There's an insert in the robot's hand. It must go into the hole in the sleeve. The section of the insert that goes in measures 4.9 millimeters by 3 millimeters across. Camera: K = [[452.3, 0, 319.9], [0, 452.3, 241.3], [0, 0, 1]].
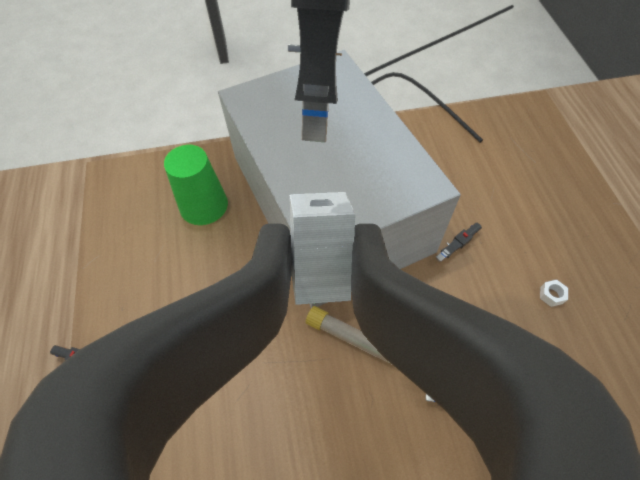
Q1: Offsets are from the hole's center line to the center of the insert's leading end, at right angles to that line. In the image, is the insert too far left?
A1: Yes
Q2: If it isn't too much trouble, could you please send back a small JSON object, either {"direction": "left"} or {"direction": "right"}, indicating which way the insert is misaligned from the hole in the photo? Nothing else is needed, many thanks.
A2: {"direction": "left"}
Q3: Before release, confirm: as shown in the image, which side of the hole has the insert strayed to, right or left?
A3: Left
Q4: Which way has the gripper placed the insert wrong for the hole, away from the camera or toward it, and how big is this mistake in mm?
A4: Toward the camera, 6.8 mm.
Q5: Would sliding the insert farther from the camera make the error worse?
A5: No
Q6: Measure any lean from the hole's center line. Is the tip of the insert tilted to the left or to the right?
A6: The tip is tilted to the left.
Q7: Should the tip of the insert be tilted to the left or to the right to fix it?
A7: The tip should be tilted to the right.
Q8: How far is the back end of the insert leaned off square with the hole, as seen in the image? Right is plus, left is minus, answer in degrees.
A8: 3°
